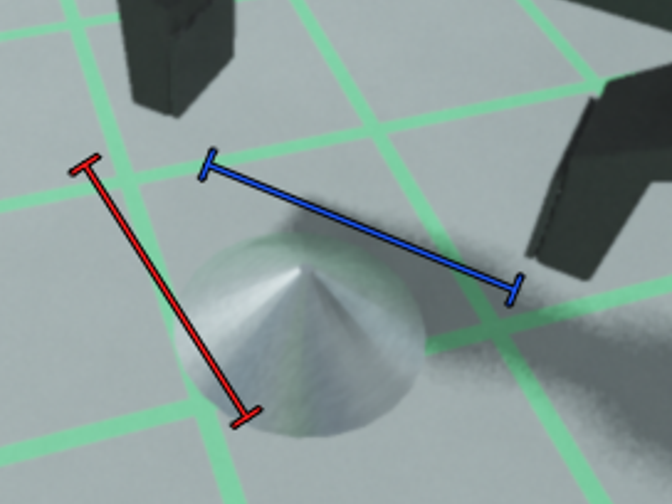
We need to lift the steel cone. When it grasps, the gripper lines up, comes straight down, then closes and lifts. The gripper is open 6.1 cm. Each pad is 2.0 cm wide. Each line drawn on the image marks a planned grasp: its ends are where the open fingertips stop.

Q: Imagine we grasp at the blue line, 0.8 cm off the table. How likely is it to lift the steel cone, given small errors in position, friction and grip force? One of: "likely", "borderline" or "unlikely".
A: unlikely
